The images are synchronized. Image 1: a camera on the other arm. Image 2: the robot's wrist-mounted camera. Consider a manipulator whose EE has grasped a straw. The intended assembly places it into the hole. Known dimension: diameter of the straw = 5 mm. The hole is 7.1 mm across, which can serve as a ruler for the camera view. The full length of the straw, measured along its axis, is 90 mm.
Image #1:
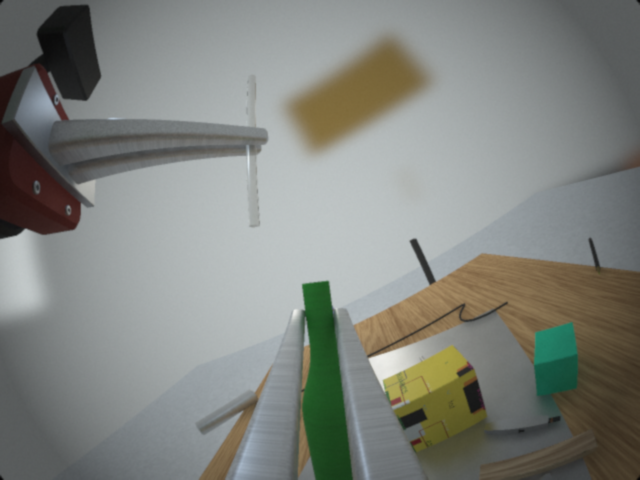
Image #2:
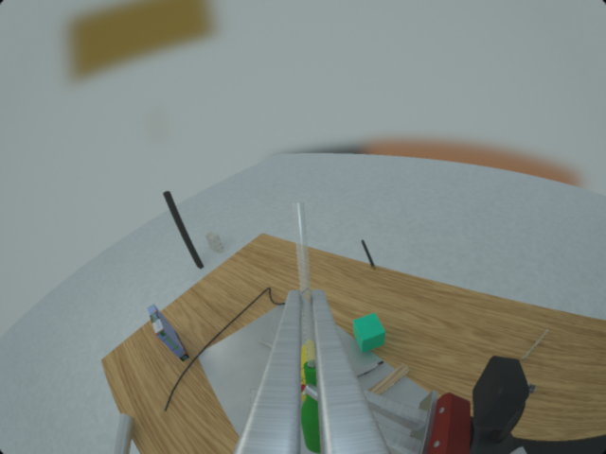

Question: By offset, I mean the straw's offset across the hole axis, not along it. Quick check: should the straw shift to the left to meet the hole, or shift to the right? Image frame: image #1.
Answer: It should shift to the right.
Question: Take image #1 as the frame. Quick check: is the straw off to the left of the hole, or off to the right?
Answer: It's off to the left.
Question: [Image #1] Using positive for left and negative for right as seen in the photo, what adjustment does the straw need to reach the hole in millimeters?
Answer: -25 mm
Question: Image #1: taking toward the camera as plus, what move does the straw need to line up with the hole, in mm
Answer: -12 mm
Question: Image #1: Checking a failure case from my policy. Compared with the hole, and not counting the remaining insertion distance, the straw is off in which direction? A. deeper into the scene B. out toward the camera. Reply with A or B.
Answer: B
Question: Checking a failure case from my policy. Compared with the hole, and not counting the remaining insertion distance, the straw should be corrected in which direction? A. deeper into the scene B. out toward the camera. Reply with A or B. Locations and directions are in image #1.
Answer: A
